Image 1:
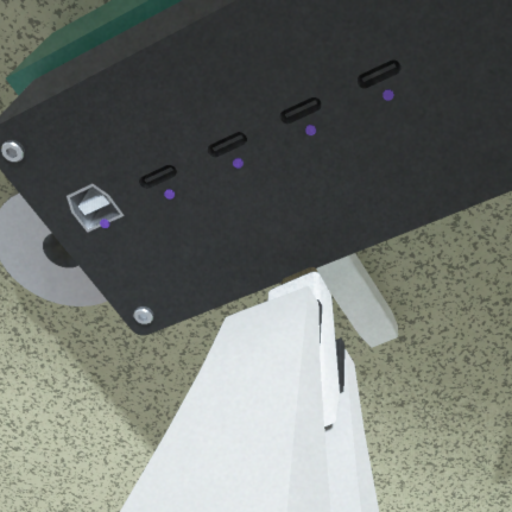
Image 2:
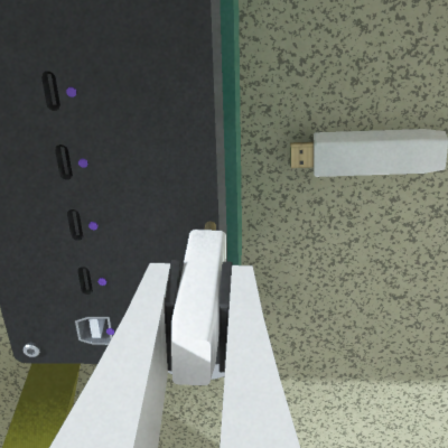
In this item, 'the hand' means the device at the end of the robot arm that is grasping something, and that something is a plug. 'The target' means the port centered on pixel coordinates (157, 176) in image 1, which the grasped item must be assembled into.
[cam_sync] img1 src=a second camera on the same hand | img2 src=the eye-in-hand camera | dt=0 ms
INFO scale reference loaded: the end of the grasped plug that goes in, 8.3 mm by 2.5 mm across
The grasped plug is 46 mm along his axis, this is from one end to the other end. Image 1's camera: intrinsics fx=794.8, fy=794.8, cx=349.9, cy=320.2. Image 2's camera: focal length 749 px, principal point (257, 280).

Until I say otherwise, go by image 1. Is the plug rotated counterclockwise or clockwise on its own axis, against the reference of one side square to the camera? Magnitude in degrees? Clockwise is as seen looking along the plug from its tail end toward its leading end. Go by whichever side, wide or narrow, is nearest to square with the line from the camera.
25.4° counterclockwise
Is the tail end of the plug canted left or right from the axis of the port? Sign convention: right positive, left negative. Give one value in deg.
+4.1
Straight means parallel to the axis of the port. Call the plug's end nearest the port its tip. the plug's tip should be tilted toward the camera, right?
yes
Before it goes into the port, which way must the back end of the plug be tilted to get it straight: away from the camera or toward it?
The back end must be tilted 5.0° away from the camera.
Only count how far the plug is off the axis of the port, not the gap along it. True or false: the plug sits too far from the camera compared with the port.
True
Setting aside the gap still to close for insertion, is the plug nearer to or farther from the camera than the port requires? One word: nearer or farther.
farther
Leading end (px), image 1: (299, 276)
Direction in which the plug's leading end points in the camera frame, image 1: [-0.06, -0.56, 0.83]
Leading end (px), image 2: (210, 237)
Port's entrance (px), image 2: (85, 280)
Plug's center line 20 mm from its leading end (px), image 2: (203, 284)
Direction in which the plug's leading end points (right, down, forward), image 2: [0.02, -0.53, 0.85]
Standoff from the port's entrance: 3.8 mm
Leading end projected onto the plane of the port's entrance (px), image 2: (211, 227)
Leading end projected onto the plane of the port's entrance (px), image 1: (301, 267)
